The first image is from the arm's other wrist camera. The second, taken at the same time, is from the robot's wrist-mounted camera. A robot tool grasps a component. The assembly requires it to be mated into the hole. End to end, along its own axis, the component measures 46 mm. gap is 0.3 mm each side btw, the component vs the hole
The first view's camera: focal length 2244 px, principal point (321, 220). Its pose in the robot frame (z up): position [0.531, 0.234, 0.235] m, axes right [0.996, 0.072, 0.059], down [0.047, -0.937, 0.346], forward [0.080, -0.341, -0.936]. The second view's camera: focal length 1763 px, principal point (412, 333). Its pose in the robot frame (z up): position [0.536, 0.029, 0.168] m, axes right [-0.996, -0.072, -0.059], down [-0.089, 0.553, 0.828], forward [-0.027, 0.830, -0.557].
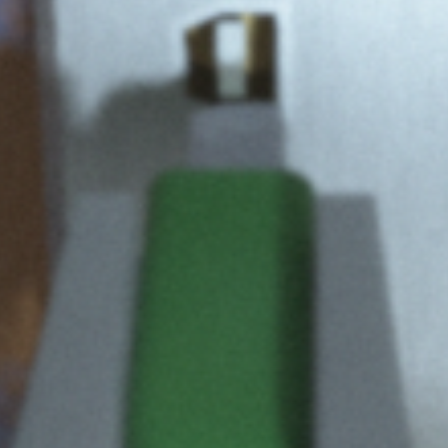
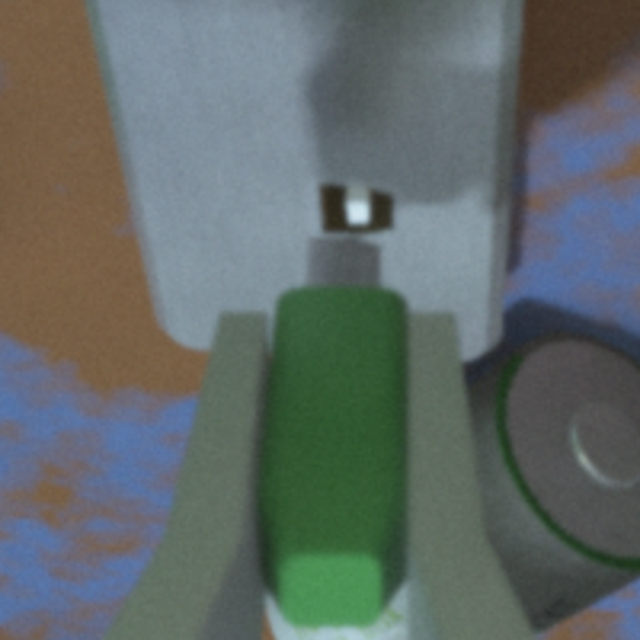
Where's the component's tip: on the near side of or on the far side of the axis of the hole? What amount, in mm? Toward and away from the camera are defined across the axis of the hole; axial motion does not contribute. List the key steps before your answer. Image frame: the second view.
The second view: tip at (346, 266), hole at (357, 210)
The first view: tip at (237, 141), hole at (231, 61)
Let g be the gap along the axis, d the offset away from the second view's camera, and s the offset to the right in the second view
s ≈ -0.5 mm
In the second view it looks 5.9 mm out along the axis: 0.79 g + 0.61 d = 5.9
In the first view it looks 6.5 mm out along the axis: 0.28 g - 0.95 d - 0.14 s = 6.5
Solving: g = 10.3 mm, d = -3.7 mm
Final answer: Near side, 3.7 mm

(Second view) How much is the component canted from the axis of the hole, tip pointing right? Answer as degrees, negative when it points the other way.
-2

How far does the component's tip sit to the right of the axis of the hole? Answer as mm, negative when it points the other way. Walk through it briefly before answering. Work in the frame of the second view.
Tip at (346, 266), hole at (357, 210)
Gap along the axis ≈ 10.3 mm
Pushed straight in, it lands at (354, 188)
Its miss has a component of 5.0 px left
Scale that way ≈ 9.32 px/mm
Offset = 5.0 / 9.32 = 0.5 mm
Final answer: -0.5

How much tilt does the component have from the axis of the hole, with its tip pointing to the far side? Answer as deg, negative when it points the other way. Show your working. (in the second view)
If it were straight, the component would be seen about 54° from end-on
It's seen about 36° from end-on
Its rear end leans 54 - 36 = 18° to the near side, so its tip points to the far side
Final answer: +18
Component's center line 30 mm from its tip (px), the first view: (225, 391)
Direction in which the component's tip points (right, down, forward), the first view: [0.00, -0.62, 0.79]
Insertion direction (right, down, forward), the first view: [-0.06, -0.35, 0.94]
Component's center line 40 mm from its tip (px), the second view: (332, 542)
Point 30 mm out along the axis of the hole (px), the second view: (333, 450)
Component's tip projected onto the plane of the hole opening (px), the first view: (234, 103)

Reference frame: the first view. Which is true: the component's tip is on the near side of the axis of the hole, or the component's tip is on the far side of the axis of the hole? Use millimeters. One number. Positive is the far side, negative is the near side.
+3.8

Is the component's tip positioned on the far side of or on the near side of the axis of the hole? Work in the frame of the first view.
Far side
